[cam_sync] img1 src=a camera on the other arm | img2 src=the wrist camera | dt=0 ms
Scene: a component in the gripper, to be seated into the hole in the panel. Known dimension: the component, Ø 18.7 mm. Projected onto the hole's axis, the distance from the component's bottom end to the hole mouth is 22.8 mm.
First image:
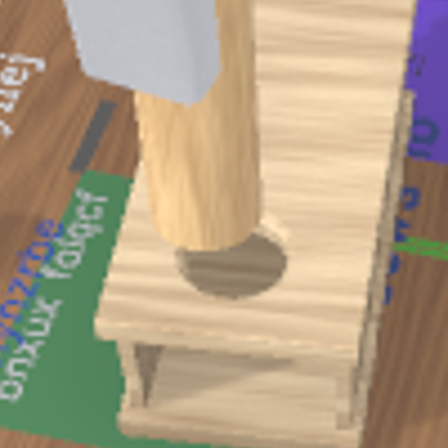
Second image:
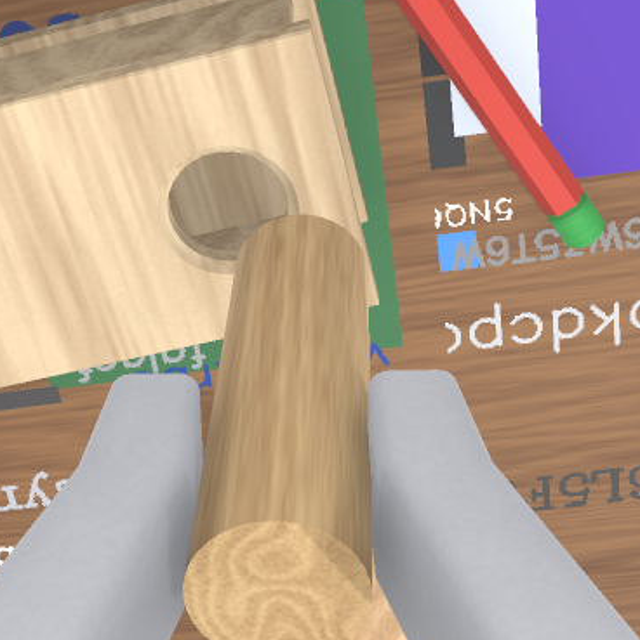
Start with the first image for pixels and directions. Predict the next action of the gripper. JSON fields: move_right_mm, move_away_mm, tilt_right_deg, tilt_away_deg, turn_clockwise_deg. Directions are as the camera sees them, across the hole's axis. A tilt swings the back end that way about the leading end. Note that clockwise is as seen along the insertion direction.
{"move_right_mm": 4.3, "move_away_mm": 10.3, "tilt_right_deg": -1, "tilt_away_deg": -3, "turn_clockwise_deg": 0}
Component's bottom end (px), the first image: [206, 210]
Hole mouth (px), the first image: [236, 252]
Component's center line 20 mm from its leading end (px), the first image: [198, 118]
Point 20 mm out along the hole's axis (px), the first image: [227, 175]
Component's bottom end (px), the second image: [301, 274]
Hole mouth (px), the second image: [227, 211]
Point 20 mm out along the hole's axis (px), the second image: [223, 272]
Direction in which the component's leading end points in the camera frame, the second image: [0.06, -0.51, 0.86]
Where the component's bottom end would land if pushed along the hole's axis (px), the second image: [299, 204]
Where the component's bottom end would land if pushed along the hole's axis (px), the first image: [217, 298]
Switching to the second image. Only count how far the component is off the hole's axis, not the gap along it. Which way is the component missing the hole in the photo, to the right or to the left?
It's missing it to the right.
